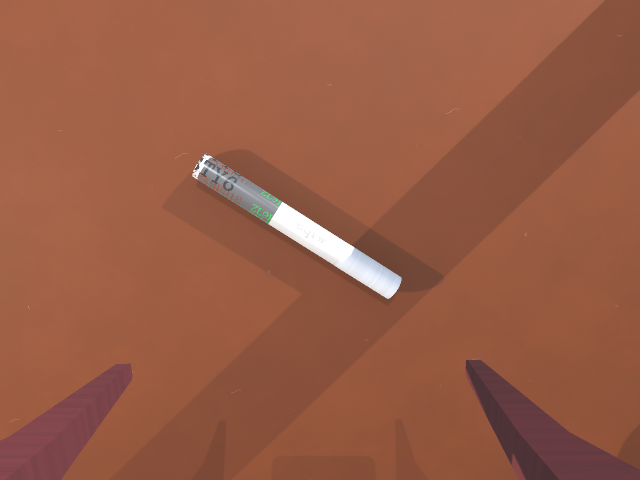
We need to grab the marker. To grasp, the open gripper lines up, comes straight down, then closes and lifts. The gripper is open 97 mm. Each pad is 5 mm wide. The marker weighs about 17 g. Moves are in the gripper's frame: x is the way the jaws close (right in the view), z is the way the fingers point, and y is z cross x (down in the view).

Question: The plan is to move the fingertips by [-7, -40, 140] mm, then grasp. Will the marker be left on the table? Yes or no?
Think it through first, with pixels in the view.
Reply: Open fingertips: [217, 182] and [381, 178]
Their height above the table: 10 mm
Way in: a finger hits the marker at [214, 179].
Answer: Yes
